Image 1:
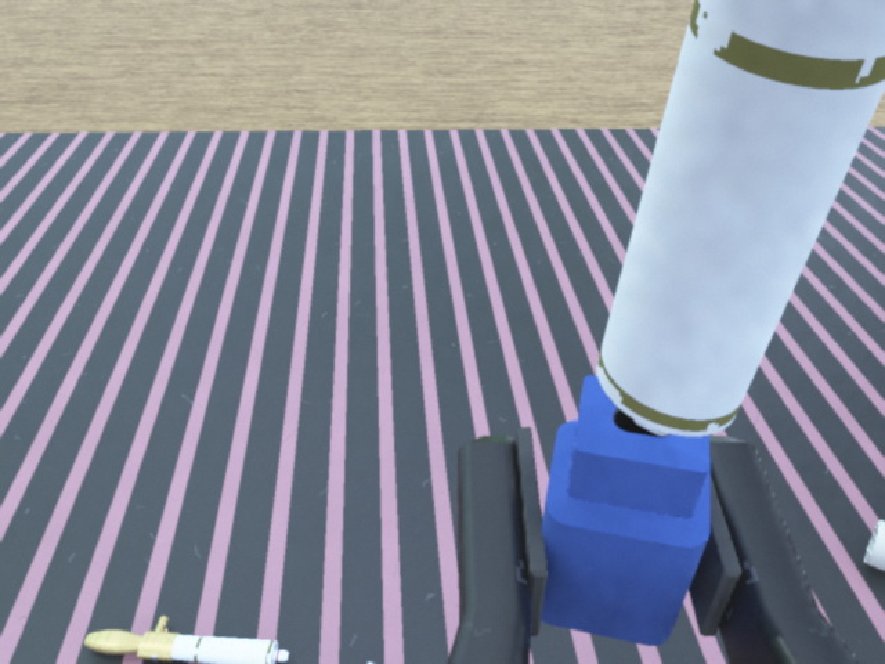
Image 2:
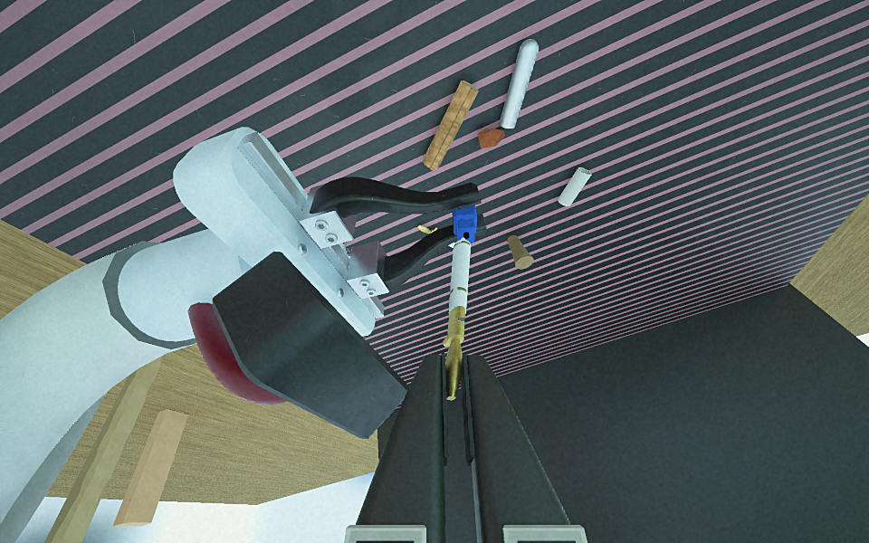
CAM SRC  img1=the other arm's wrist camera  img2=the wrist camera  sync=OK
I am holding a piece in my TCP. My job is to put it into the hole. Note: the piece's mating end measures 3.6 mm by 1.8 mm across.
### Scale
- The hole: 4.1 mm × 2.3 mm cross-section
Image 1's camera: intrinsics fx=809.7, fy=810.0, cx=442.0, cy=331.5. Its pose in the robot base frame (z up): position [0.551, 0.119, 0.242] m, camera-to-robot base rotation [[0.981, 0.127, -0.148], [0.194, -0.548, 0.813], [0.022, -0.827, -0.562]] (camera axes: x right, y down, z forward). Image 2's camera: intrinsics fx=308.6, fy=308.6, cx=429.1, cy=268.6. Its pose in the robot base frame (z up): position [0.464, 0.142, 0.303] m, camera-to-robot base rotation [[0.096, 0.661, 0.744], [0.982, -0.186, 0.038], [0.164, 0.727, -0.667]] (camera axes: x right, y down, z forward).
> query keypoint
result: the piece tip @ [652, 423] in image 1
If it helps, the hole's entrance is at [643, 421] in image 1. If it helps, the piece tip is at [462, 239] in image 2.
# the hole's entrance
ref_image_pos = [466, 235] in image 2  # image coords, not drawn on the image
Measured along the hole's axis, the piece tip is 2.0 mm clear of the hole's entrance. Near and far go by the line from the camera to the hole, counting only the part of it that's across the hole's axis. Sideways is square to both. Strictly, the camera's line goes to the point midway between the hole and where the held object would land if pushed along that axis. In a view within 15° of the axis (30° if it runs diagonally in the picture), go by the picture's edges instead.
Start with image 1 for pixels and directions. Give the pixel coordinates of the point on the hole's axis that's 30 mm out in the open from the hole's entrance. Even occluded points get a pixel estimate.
[744, 2]
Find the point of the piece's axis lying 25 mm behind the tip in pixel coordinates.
[761, 117]
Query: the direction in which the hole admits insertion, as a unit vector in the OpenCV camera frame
[0.01, 0.73, 0.69]
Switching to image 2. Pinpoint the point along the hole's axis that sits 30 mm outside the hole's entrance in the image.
[472, 289]
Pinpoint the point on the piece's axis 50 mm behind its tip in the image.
[454, 344]
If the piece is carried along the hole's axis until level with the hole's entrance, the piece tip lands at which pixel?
[462, 236]
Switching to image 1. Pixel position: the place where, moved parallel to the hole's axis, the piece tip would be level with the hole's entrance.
[647, 441]
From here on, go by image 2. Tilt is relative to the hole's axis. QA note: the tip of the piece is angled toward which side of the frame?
Right
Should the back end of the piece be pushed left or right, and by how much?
Right, 7°
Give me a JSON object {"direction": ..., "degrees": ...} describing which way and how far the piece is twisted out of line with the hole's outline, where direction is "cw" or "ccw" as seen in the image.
{"direction": "cw", "degrees": 21}
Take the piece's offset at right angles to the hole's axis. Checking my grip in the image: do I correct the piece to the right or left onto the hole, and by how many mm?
Right, 1.9 mm
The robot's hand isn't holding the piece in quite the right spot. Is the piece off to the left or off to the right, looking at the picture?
It's off to the left.
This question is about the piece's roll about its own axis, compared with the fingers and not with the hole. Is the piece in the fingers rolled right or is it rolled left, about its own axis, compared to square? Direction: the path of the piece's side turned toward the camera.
right
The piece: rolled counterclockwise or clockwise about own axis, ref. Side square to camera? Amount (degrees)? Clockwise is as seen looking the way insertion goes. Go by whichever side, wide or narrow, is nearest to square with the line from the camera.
Can't tell exactly from this view: probably between 52° clockwise and 12° clockwise. I'd look again from closer, or from another side.
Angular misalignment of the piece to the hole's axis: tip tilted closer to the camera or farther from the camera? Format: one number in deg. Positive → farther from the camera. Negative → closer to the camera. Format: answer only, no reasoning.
-1
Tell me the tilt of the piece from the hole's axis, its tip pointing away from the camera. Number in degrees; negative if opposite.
-1
